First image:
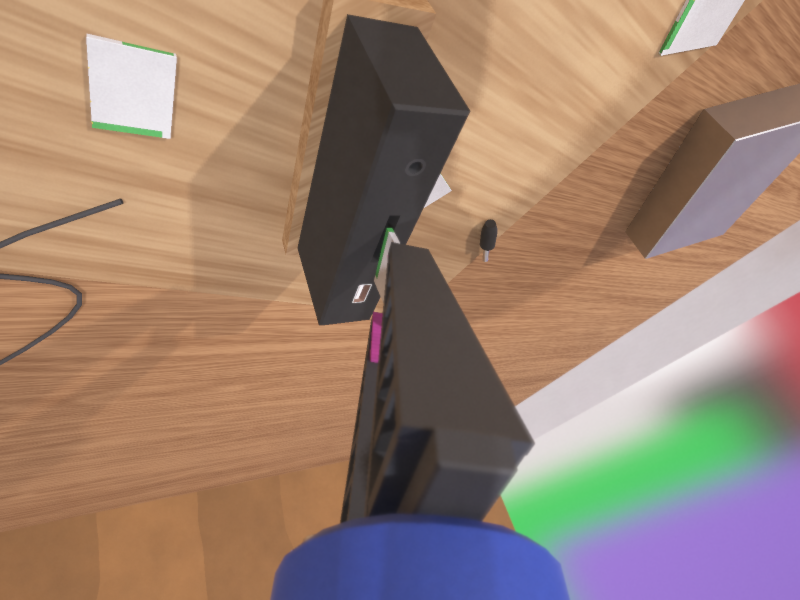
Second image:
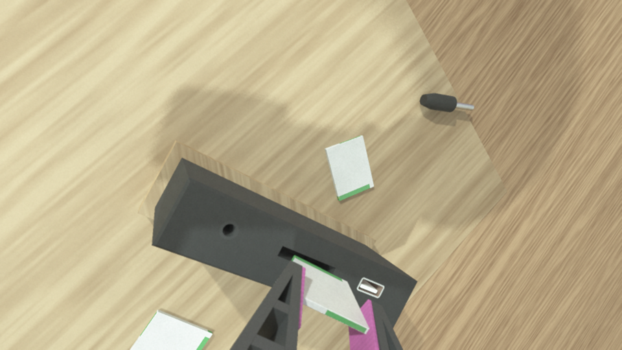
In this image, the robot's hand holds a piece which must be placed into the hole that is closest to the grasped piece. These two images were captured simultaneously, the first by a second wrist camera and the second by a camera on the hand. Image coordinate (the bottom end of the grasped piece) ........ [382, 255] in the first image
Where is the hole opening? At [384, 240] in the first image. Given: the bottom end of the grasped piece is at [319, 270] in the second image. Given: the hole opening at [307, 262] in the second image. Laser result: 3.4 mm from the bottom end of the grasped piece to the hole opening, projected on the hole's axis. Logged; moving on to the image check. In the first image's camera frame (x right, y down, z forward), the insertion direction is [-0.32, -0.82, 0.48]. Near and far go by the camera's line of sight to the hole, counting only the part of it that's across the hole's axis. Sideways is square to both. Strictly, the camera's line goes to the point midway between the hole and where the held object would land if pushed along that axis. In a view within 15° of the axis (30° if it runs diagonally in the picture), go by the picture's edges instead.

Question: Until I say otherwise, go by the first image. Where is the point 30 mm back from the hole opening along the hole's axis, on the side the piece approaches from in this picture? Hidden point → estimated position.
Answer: [411, 306]

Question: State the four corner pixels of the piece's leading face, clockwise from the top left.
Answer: [386, 227], [392, 227], [378, 280], [373, 280]

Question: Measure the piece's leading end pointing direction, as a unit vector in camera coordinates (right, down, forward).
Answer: [-0.30, -0.65, 0.70]

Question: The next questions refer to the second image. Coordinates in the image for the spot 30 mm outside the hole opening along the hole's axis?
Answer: [343, 301]

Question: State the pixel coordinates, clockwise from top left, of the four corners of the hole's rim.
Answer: [282, 245], [335, 267], [330, 277], [277, 255]

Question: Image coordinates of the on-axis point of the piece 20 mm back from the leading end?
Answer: [328, 296]

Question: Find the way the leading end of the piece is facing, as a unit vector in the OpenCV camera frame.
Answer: [-0.11, -0.15, 0.98]

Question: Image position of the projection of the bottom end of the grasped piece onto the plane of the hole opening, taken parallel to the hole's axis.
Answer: [316, 267]

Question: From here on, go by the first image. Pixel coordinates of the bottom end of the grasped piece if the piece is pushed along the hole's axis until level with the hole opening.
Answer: [379, 248]

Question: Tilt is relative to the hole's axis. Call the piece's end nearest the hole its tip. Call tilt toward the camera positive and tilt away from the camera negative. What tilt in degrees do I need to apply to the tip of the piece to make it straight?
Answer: +16°

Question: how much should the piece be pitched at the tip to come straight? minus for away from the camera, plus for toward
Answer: +16°

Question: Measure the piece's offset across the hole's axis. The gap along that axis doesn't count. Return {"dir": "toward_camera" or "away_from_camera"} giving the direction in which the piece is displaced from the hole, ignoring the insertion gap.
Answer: {"dir": "away_from_camera"}
